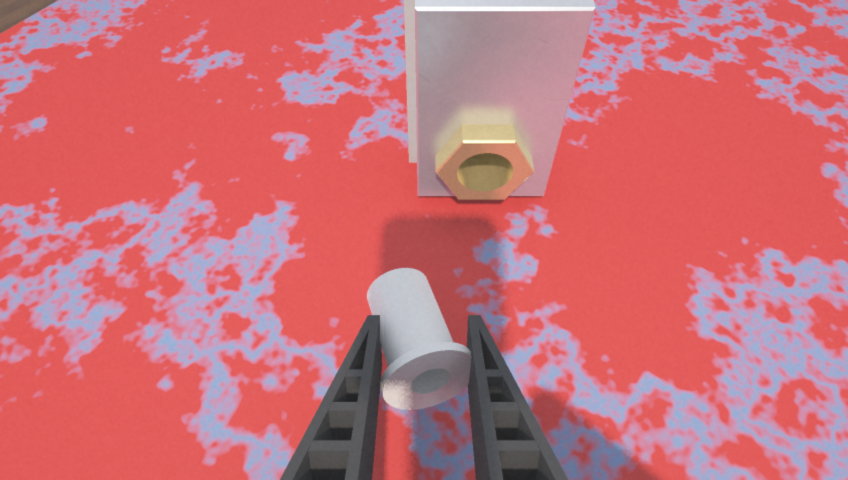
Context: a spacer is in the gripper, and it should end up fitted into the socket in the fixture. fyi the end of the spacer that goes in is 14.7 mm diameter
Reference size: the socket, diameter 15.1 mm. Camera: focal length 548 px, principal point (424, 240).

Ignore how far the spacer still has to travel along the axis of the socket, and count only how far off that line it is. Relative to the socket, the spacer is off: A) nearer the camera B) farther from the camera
B
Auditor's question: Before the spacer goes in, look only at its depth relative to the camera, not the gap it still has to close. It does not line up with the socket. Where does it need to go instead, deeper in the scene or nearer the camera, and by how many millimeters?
Nearer the camera, 1 mm
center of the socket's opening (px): (485, 172)
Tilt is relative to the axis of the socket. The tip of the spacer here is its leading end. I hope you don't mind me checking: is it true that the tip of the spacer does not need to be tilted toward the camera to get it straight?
No
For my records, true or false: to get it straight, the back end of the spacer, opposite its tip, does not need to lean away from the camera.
False
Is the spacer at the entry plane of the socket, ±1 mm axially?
no
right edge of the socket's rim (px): (513, 172)
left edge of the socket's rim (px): (457, 173)
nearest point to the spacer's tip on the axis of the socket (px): (495, 286)
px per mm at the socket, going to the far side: 2.5
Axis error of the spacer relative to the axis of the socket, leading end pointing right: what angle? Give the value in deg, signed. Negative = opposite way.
-18
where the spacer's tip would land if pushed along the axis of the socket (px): (401, 177)
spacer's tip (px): (397, 290)
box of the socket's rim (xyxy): [457, 153, 513, 191]
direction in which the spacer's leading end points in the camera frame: [-0.29, -0.66, 0.70]
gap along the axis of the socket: 36 mm
